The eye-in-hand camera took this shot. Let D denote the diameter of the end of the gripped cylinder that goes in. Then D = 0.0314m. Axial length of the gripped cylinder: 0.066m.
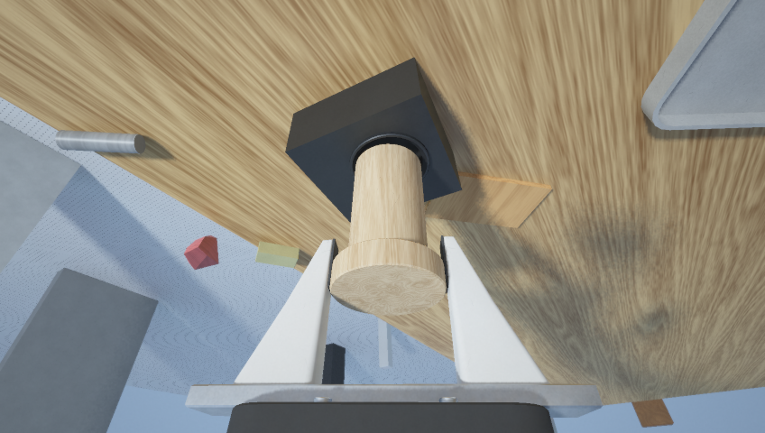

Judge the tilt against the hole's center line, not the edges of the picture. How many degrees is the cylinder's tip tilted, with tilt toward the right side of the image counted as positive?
3°
